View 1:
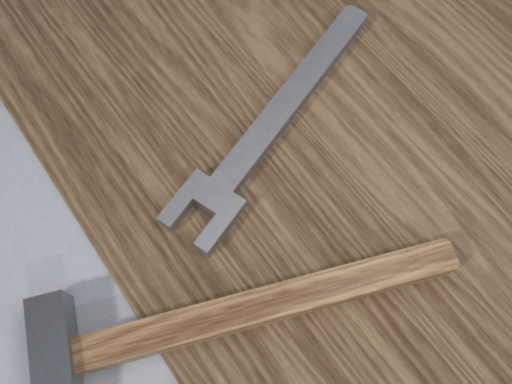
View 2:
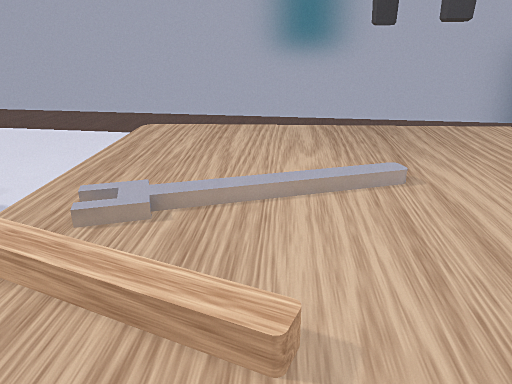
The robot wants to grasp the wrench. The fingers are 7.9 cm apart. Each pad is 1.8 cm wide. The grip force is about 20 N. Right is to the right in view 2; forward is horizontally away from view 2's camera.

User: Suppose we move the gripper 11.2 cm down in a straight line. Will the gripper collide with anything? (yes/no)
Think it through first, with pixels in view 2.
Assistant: Path of the gripper's tip: [414, 23] to [395, 172]
Height above the table: 10.6 cm to -0.6 cm
After 10.7 cm, a finger hits the table at [417, 183].
Answer: yes
